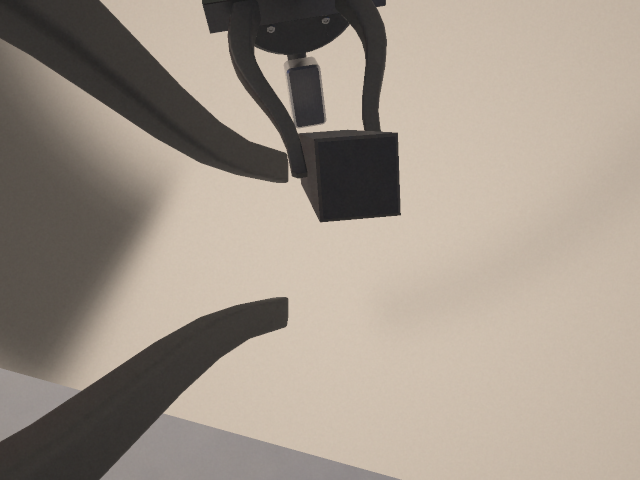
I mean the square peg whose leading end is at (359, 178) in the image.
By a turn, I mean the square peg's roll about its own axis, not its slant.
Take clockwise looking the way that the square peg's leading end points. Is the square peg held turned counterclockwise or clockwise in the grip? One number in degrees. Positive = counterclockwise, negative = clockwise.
+5
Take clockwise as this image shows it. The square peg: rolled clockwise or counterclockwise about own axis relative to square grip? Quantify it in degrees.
clockwise, 5°
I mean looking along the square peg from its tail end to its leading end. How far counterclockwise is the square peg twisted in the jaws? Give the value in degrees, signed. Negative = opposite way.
+5
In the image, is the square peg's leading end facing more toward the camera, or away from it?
toward
